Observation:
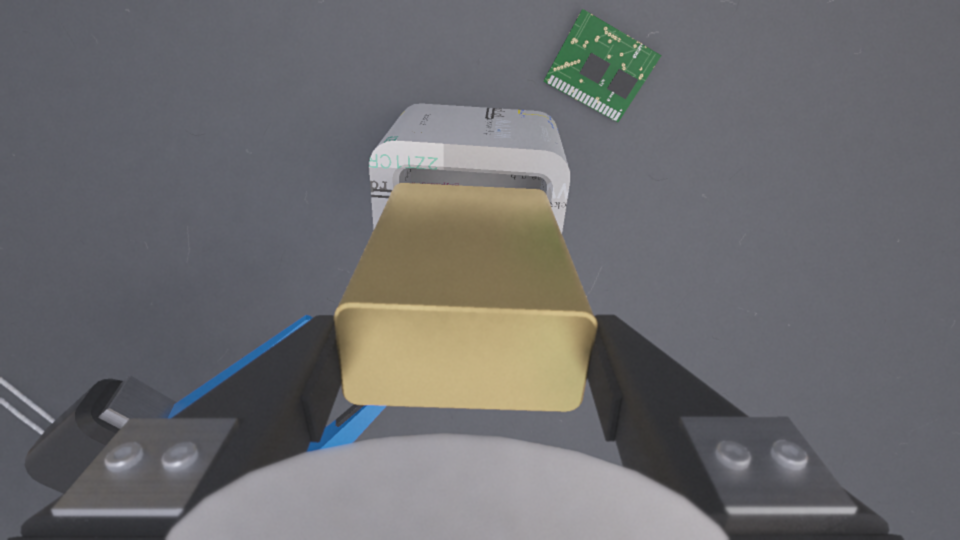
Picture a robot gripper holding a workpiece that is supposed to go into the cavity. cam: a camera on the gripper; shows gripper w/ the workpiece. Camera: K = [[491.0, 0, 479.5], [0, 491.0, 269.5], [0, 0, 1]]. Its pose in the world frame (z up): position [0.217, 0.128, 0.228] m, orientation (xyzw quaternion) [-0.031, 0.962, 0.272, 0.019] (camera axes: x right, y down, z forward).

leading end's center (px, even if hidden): (469, 221)
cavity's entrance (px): (471, 209)
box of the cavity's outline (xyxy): [397, 168, 548, 246]
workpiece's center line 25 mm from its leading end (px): (468, 251)
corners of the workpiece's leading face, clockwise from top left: (394, 183), (546, 190), (538, 257), (396, 251)
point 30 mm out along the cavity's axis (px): (465, 247)
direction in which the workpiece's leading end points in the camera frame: [-0.01, -0.46, 0.89]
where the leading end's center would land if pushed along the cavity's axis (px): (471, 209)

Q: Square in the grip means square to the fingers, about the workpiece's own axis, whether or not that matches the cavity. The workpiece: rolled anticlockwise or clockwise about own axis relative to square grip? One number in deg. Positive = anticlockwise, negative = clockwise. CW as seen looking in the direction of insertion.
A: -3.1

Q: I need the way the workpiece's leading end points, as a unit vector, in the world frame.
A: [0.06, 0.07, -1.00]

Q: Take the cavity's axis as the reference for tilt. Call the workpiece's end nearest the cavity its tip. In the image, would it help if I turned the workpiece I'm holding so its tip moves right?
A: Yes

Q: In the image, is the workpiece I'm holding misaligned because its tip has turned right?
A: No

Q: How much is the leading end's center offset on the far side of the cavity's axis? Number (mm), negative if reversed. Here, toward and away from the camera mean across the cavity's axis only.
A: 0.1

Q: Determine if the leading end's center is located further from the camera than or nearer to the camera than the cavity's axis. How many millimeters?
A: 0.1 mm further

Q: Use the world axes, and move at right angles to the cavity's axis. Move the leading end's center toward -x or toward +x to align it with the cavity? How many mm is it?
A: 0.1 mm -x

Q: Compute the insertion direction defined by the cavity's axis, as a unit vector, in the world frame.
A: [0.00, 0.00, -1.00]

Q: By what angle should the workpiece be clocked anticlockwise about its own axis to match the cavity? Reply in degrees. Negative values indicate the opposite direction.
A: 0.0

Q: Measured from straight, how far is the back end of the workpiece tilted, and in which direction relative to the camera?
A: 4.4°, toward the camera

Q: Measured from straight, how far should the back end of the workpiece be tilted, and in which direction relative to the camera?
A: 4.4°, away from the camera

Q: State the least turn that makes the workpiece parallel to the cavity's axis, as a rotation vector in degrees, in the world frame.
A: [-4, 3, 0]
